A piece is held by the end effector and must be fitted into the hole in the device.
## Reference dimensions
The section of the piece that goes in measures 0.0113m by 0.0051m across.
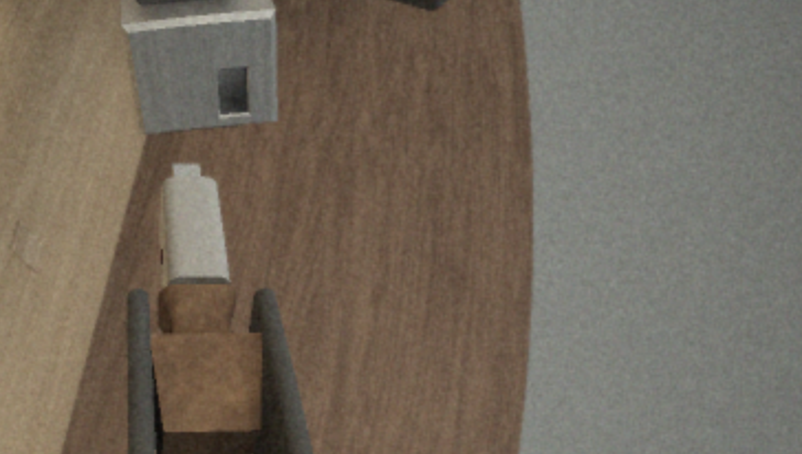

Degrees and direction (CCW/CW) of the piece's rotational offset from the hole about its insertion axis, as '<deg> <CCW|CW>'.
8 CW

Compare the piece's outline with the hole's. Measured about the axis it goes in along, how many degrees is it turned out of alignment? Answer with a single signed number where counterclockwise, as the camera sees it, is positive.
-8 degrees

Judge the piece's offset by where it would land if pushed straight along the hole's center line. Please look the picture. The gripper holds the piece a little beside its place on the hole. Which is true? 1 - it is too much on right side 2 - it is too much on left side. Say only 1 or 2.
2

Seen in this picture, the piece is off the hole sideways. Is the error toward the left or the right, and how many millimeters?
Toward the left, 13.3 mm

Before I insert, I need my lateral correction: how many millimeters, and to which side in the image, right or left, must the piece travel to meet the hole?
13.3 mm, right
